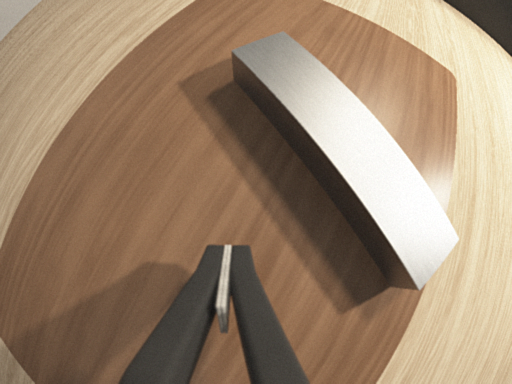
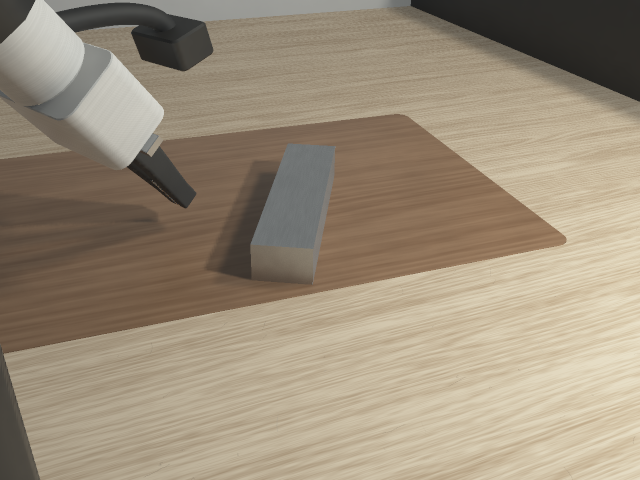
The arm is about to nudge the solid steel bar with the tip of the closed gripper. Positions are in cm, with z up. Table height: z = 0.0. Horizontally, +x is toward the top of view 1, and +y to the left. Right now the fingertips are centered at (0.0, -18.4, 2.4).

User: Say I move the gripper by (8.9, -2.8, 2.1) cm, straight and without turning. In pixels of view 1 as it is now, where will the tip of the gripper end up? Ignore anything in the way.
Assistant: (285, 77)

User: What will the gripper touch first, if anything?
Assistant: Nothing

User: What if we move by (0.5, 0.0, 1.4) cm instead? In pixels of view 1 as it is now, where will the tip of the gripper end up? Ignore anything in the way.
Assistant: (225, 246)

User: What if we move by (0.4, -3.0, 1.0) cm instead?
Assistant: (297, 249)

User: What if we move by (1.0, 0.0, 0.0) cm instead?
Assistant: (229, 237)
